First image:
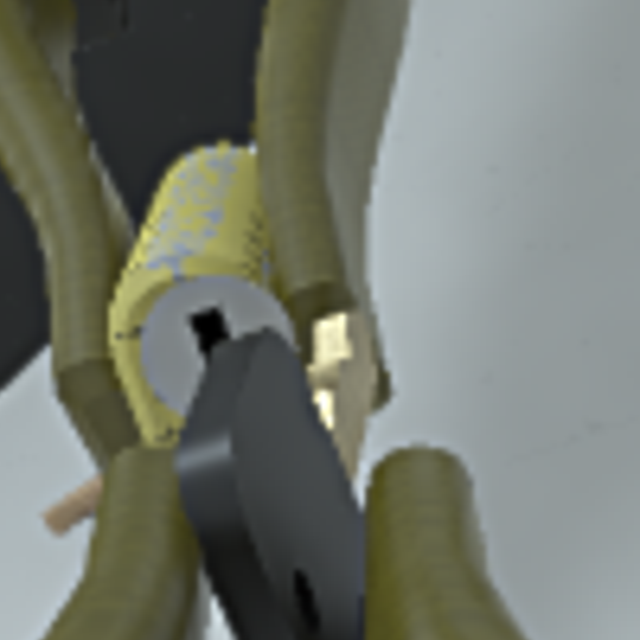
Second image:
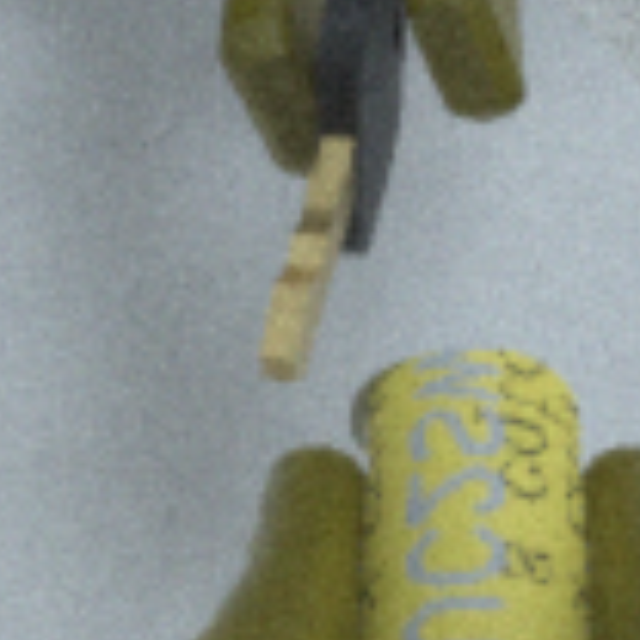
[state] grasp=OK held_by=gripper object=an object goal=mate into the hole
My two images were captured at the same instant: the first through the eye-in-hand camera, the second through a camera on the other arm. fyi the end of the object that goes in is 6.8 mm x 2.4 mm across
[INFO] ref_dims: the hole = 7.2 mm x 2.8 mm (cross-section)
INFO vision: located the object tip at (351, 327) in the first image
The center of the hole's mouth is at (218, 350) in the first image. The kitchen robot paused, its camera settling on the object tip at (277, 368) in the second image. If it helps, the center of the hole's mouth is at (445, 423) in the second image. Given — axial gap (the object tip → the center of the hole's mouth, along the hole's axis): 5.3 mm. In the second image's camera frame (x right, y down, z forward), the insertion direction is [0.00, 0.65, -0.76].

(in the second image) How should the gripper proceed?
Swing the object's rear end 7° left and 3° closer to the camera, pivoting on its tip. Shift the object 11.5 mm right and 1.1 mm closer to the camera. Then guide it straight in.

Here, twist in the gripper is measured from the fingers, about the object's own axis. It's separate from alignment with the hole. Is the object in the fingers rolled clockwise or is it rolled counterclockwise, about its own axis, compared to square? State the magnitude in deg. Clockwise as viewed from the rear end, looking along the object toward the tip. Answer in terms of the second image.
counterclockwise, 22°
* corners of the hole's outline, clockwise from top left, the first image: (186, 315), (219, 304), (249, 384), (216, 395)
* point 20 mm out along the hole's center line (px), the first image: (199, 432)
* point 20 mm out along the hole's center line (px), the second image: (448, 224)
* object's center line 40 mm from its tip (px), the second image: (370, 54)
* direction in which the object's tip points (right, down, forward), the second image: [-0.12, 0.59, -0.80]
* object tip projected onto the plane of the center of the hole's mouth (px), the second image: (271, 425)
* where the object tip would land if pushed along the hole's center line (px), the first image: (352, 309)
